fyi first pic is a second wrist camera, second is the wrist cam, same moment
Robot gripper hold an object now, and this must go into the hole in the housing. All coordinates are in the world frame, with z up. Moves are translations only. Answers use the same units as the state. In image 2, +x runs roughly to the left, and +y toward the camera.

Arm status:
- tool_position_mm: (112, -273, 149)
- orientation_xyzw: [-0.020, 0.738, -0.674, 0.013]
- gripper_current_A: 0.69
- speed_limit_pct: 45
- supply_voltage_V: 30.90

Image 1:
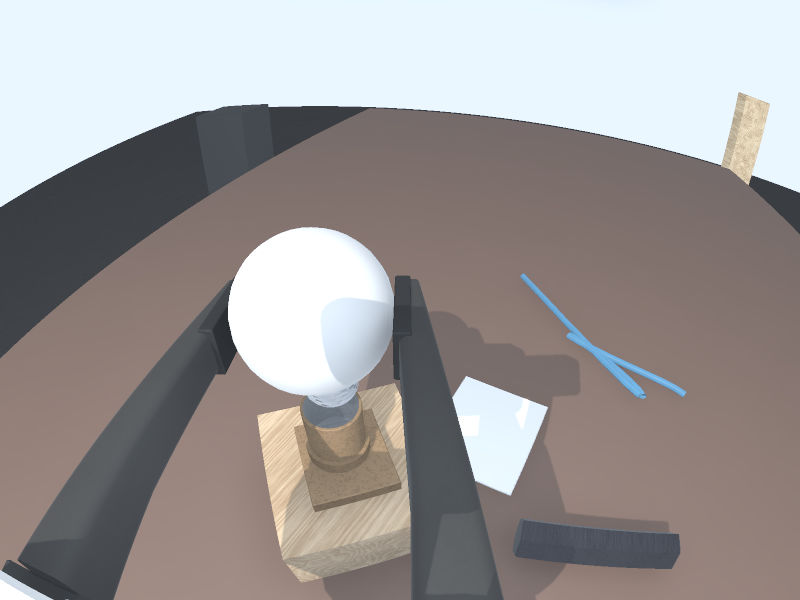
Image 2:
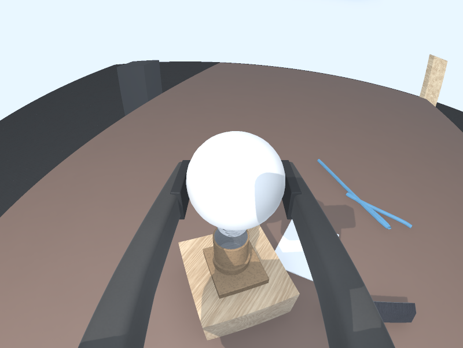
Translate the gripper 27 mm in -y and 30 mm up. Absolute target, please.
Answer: (112, -300, 179)
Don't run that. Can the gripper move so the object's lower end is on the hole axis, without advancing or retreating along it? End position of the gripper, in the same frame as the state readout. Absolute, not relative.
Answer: (113, -268, 149)
